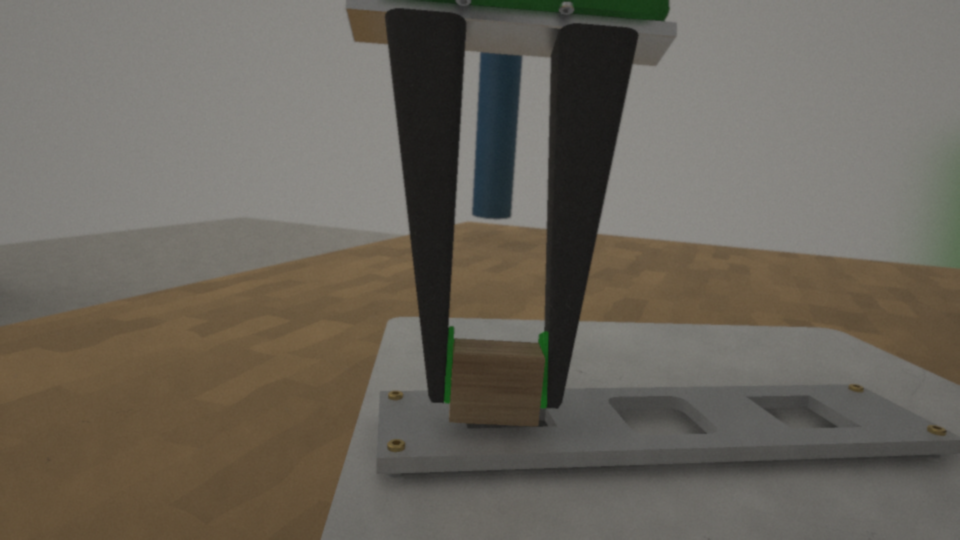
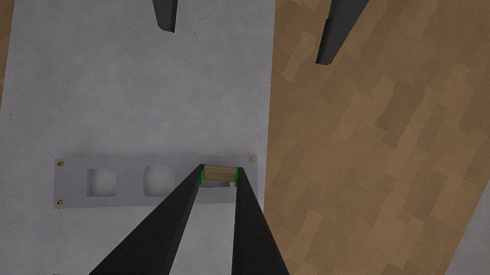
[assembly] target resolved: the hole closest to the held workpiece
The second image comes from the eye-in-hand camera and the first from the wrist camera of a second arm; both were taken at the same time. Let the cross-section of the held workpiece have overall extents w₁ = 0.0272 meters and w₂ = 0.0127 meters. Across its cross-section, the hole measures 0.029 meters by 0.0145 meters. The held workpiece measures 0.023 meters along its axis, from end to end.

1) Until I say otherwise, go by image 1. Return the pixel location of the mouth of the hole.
(508, 417)
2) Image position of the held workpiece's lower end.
(492, 415)
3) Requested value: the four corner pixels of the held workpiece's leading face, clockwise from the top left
(450, 404), (531, 408), (536, 426), (450, 422)
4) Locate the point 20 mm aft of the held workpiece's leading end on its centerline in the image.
(497, 355)
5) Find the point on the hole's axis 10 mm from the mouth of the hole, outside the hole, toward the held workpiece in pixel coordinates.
(510, 388)
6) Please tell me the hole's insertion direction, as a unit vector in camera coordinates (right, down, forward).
[-0.05, 0.98, 0.20]
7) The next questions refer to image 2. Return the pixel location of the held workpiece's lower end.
(221, 172)
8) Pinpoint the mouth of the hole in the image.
(214, 179)
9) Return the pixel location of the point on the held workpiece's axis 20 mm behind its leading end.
(220, 173)
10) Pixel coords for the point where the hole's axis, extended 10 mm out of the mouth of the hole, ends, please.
(213, 180)
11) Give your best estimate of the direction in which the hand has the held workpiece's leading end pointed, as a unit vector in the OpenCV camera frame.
[-0.05, 0.10, 0.99]
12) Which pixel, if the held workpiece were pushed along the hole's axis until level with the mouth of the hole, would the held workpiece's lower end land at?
(221, 172)
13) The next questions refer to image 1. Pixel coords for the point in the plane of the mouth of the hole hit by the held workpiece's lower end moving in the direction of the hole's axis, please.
(491, 427)
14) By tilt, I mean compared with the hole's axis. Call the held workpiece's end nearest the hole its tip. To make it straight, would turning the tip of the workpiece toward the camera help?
Yes
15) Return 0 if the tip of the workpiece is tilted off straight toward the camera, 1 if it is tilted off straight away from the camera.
1
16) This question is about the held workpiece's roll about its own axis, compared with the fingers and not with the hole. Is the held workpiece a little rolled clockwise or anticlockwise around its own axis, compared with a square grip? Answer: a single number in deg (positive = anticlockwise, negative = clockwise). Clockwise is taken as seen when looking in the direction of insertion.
0
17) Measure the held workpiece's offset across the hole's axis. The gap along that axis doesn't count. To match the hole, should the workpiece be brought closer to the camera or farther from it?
Farther
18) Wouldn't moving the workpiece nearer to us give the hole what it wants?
No
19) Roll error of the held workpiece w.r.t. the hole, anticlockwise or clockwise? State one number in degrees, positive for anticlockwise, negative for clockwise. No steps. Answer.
-6
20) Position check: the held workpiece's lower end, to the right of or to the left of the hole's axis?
Left
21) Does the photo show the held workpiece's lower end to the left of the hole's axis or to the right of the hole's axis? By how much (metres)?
Left, 0.005 m
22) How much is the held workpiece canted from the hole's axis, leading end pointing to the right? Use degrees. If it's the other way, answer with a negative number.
-2
